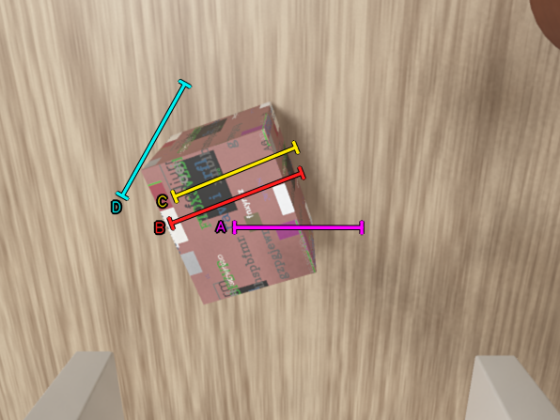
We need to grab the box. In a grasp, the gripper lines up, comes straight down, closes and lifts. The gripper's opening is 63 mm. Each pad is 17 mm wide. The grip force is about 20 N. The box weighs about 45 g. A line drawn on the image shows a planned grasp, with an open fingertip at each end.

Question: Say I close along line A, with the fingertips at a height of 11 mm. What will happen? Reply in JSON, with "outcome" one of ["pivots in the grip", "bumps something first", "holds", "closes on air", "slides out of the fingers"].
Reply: {"outcome": "bumps something first"}
